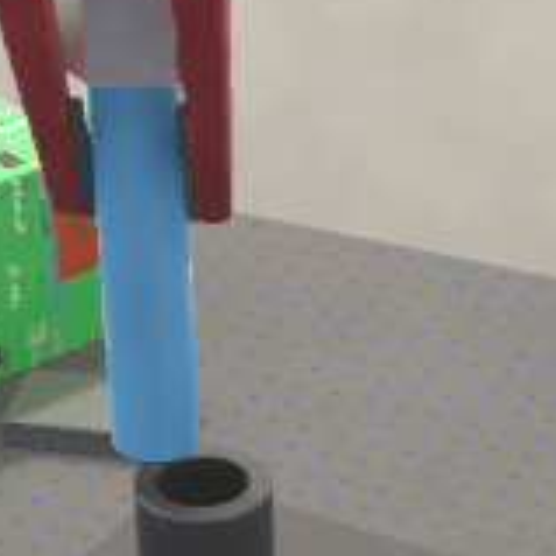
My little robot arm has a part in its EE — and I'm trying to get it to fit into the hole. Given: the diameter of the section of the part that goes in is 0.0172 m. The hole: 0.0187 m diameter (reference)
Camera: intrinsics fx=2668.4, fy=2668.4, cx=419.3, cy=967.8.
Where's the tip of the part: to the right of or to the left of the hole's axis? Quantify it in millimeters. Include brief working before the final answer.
Tip at (156, 447), hole at (202, 481)
Gap along the axis ≈ 4.3 mm
Pushed straight in, it lands at (157, 466)
Its miss has a component of 44.1 px to the left
Scale that way ≈ 5.04 px/mm
Offset = 44.1 / 5.04 = 8.8 mm
So: Left, 8.8 mm
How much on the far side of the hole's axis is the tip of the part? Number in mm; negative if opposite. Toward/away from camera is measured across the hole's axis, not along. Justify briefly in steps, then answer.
Tip at (156, 447), hole at (202, 481)
Gap along the axis ≈ 4.3 mm
Pushed straight in, it lands at (157, 466)
Its miss has a component of 16.5 px further from the camera
Scale that way ≈ 2.72 px/mm
Offset = 16.5 / 2.72 = 6.1 mm
So: +6.1
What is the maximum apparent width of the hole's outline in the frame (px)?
94 px
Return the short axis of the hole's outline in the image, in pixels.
51 px
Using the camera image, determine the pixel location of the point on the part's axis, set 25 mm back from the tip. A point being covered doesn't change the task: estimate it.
(149, 335)
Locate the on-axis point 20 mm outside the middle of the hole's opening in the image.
(198, 392)
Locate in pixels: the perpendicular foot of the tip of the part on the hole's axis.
(201, 462)
